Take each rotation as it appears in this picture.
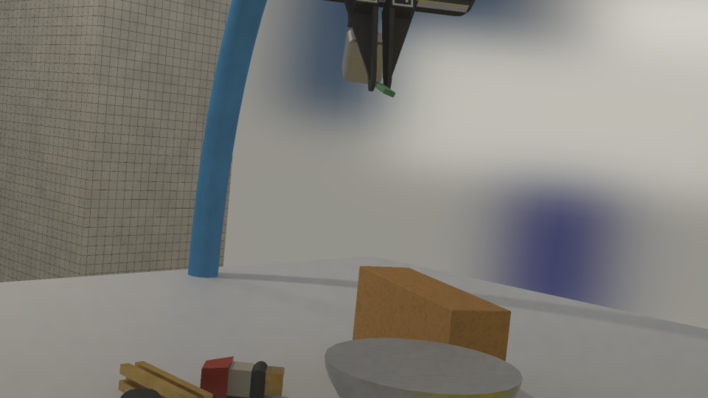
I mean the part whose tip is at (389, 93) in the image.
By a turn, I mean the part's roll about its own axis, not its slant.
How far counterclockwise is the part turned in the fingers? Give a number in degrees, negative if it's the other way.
-17
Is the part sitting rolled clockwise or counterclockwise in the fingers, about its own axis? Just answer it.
clockwise
